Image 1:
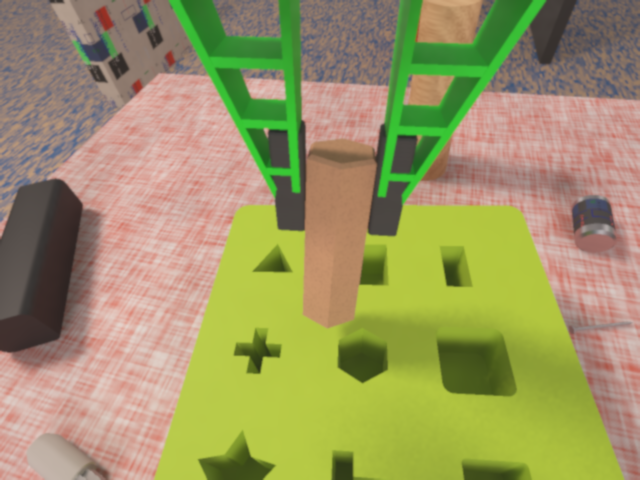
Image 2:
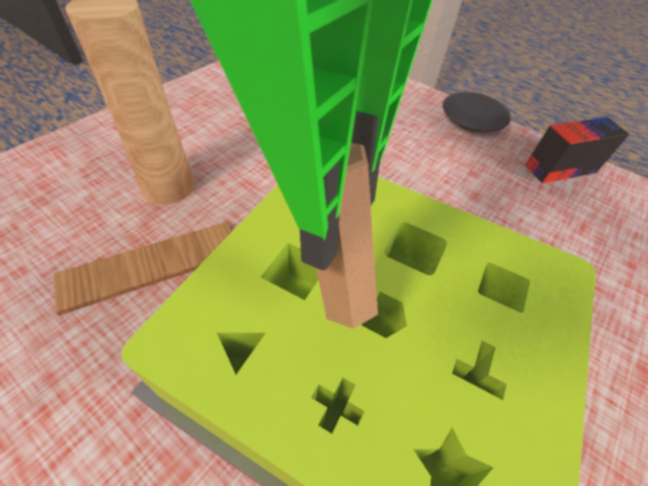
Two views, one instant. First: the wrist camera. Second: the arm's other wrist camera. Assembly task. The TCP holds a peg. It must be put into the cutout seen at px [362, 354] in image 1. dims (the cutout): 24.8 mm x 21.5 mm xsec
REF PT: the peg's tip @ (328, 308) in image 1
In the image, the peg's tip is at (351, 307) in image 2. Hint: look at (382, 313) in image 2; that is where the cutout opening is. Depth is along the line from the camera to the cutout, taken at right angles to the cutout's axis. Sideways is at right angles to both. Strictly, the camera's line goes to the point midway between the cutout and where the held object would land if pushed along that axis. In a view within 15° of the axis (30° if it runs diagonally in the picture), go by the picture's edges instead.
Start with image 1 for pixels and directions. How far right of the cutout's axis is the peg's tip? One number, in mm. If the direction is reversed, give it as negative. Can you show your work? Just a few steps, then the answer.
Lower end at (328, 308), cutout at (362, 354)
Gap along the axis ≈ 17.9 mm
Pushed straight in, it lands at (331, 327)
Its miss has a component of 30.3 px left
Scale that way ≈ 2.23 px/mm
Offset = 30.3 / 2.23 = 13.6 mm
Answer: -13.6
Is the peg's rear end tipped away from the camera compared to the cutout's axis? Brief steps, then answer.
Lower end at (328, 308)
50 mm back along its center line: (337, 205)
If it were straight, that would be at (320, 231)
The difference has a component of 30.0 px away from the camera
At about 2.24 px/mm, that's 30.0 / 2.24 = 13.4 mm
Its rear end leans asin(13.4 / 50) = 16° that way, so its lower end points towards the camera
Answer: Yes
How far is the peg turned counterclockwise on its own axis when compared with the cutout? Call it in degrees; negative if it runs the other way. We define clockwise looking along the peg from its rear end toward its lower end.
0
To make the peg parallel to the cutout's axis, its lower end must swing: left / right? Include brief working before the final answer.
Lower end at (328, 308)
50 mm back along its center line: (337, 205)
If it were straight, that would be at (320, 231)
The difference has a component of 17.5 px right
At about 3.04 px/mm, that's 17.5 / 3.04 = 5.8 mm
Its rear end leans asin(5.8 / 50) = 7° that way, so its lower end points left
Answer: Right
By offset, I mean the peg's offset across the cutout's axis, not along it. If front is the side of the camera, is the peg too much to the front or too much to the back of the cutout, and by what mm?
Too much to the back, 13.1 mm.
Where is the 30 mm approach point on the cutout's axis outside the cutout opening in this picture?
(363, 323)
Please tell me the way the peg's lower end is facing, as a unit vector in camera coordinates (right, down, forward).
[-0.05, 0.82, 0.58]
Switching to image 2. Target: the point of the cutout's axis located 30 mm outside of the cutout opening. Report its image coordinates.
(396, 279)
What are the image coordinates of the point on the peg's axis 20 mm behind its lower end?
(346, 273)
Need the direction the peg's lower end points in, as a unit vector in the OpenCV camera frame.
[0.13, 0.77, 0.62]
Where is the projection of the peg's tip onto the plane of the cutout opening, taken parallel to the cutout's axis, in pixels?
(346, 326)
